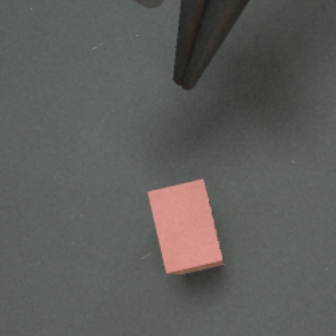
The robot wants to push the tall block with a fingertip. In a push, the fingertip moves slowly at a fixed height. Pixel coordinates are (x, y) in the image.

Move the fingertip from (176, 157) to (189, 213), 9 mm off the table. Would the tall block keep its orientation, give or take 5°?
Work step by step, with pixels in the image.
In the image, it goes mostly down.
The center of mass is at (190, 232). Projected to the push's height, it's at (194, 237).
The push's line passes through the center of mass.
Pushing down, through the center of mass, slides it with almost no turn.
Answer: Yes.
